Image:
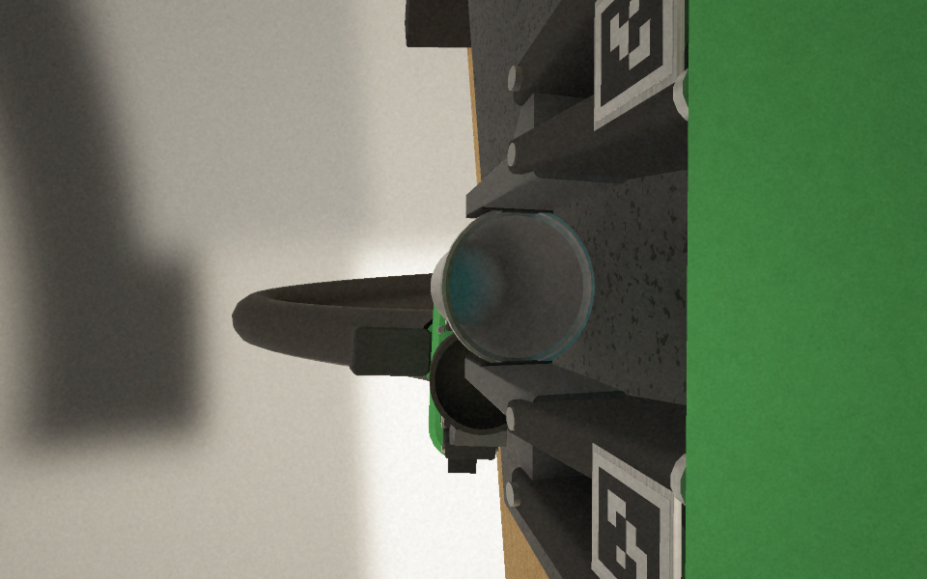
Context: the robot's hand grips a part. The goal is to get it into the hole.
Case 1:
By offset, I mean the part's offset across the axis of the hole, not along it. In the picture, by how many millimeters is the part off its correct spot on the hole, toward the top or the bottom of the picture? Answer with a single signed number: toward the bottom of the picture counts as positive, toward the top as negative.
-34.6 mm
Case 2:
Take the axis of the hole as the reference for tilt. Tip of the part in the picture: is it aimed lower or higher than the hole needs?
higher
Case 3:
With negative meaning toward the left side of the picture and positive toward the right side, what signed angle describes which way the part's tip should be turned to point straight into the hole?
+11.1°
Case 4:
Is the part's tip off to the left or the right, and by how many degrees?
The left, 11.1°
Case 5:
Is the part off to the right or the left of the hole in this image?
The left
